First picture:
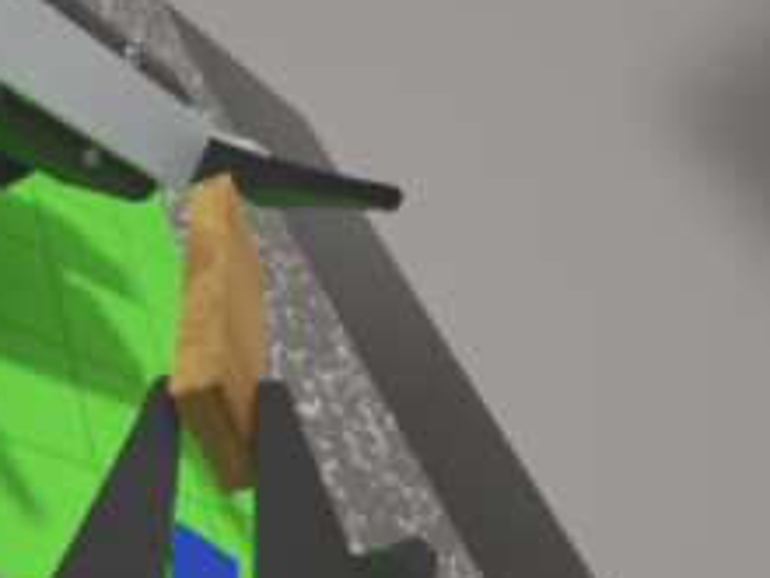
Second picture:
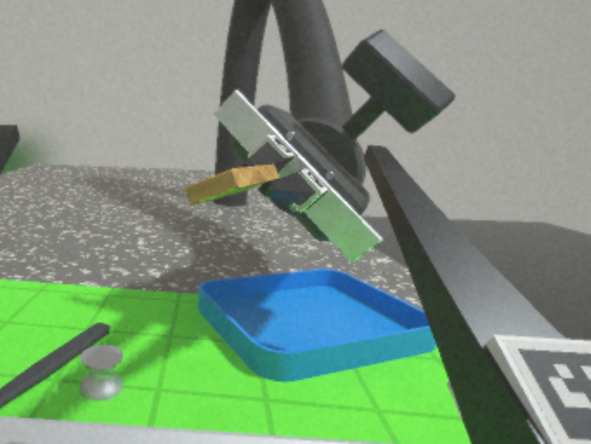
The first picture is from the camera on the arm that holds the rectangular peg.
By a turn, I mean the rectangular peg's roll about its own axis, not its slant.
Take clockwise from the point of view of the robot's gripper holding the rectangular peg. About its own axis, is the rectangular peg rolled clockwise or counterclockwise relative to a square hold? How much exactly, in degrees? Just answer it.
counterclockwise, 22°
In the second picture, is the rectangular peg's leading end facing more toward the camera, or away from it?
toward
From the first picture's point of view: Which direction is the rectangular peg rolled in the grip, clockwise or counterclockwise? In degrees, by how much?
counterclockwise, 22°
